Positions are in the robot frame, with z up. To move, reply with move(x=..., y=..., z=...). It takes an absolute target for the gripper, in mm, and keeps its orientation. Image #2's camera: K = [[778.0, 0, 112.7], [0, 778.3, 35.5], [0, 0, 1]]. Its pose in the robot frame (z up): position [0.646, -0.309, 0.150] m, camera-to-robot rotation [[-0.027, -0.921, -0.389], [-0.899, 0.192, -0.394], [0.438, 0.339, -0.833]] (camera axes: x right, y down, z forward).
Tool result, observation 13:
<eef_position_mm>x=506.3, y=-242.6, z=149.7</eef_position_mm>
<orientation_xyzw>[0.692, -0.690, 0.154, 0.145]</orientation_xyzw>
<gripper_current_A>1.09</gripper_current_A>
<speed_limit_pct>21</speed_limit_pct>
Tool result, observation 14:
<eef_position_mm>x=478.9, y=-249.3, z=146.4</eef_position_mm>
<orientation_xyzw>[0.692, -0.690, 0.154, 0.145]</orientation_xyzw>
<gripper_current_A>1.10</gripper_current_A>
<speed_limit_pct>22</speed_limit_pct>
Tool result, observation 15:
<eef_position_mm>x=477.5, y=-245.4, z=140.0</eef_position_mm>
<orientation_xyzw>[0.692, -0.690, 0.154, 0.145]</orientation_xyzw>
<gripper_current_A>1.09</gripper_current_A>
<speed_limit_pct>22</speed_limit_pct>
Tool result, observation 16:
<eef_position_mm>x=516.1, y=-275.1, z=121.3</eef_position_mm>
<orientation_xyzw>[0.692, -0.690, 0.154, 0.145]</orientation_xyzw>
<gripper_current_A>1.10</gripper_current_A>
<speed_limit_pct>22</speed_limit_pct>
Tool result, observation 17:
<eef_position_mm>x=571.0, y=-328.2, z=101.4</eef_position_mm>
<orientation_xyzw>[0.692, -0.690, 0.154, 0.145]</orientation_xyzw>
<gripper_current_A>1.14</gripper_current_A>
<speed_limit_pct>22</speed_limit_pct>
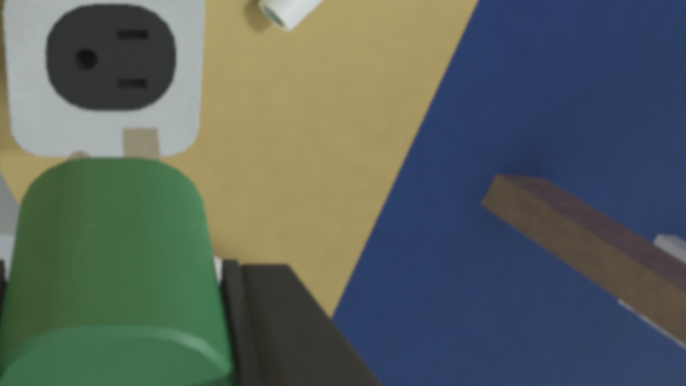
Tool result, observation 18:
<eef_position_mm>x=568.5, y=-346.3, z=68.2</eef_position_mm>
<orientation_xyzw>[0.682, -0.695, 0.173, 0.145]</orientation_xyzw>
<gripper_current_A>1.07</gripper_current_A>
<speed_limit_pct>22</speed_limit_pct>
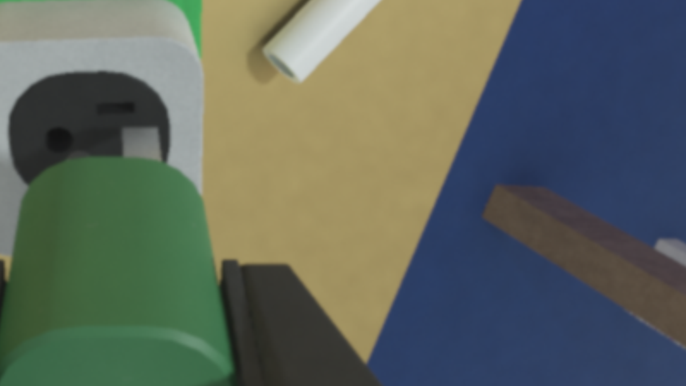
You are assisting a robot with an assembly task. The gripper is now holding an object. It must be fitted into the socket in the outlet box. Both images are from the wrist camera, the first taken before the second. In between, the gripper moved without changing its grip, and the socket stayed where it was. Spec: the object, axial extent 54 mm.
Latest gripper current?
1.07 A
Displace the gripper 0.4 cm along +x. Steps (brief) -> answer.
Now at x=568.5, y=-346.3, z=68.2
Move by x=4.0, y=0.0, z=0.0
x: 568.5 + 4.0 = 572.5
y: -346.3 + 0.0 = -346.3
z: 68.2 + 0.0 = 68.2
Answer: move(x=572.5, y=-346.3, z=68.2)
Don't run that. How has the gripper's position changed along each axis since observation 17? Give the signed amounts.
x=-2.5, y=-18.1, z=-33.2
